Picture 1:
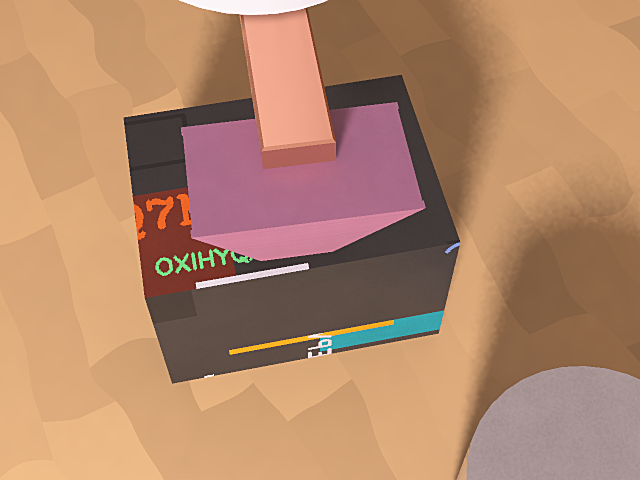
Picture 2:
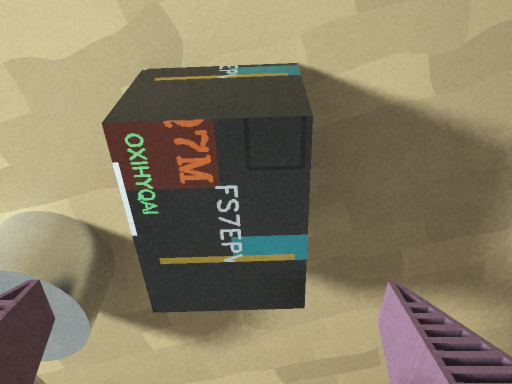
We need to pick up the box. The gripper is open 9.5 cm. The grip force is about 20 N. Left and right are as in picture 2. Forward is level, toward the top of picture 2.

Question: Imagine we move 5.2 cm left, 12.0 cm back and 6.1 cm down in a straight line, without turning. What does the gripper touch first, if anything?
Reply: The solid steel cylinder
